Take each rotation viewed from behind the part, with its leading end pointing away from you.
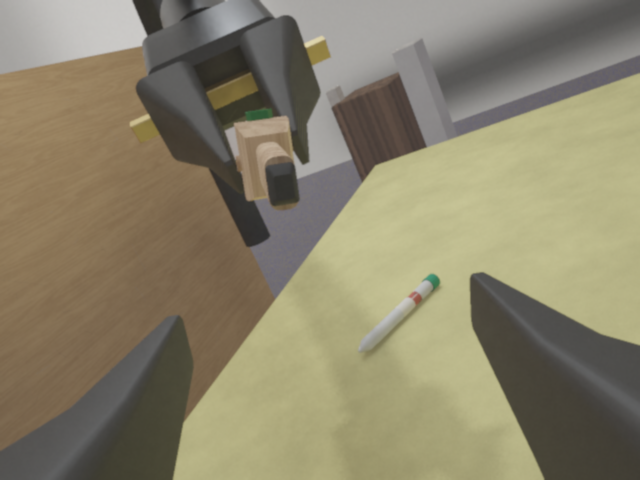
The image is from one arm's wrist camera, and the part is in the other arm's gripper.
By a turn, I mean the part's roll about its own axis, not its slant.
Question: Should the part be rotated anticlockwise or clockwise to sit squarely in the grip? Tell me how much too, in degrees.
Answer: 16° clockwise
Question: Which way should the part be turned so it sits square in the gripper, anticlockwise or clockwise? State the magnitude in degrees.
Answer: 16° clockwise
